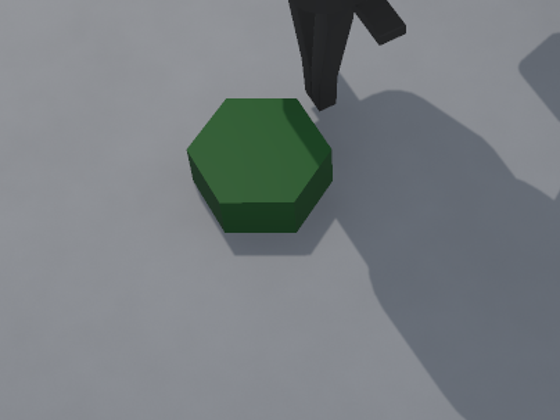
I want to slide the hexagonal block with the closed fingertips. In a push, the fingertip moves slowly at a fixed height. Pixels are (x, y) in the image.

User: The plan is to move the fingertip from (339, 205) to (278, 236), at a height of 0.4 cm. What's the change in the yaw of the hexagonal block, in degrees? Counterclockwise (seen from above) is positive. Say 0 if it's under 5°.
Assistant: -22
